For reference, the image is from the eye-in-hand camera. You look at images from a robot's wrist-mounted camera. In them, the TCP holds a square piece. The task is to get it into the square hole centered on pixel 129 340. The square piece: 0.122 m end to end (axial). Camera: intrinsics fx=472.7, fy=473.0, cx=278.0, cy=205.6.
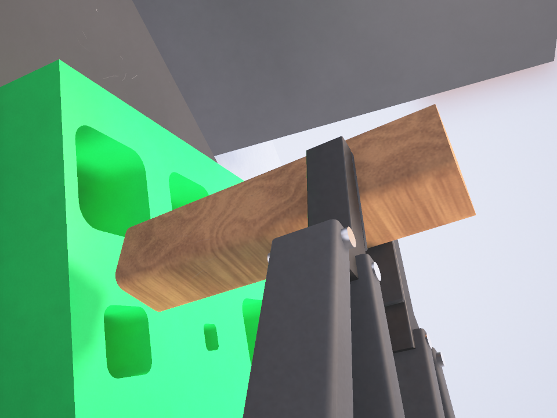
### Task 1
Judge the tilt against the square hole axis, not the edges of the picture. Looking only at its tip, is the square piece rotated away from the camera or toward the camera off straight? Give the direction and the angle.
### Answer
Away from the camera, 5°
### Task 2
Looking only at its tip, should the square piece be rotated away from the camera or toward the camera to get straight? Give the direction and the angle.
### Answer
Toward the camera, 5°
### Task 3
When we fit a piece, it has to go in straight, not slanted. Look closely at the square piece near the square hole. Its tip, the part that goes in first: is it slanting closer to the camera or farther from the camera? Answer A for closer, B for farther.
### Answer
B
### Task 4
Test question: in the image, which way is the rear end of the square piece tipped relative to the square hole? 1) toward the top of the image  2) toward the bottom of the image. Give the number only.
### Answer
1
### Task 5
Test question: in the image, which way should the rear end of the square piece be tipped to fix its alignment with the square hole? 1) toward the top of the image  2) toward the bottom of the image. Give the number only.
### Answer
2
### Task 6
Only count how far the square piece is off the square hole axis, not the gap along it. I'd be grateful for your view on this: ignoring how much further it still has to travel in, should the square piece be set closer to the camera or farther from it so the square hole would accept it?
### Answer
farther
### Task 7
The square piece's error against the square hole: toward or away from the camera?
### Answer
Toward
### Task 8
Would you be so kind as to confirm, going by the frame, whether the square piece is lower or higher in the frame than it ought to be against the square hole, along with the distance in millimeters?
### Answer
Higher, 27 mm
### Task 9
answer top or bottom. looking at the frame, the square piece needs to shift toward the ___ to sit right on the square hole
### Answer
bottom
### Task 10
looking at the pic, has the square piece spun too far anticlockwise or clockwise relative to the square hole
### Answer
clockwise
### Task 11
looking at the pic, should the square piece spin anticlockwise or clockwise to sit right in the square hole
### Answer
anticlockwise
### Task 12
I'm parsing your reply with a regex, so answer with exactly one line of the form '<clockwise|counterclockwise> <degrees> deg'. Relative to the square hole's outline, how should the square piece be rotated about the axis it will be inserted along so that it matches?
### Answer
counterclockwise 24 deg
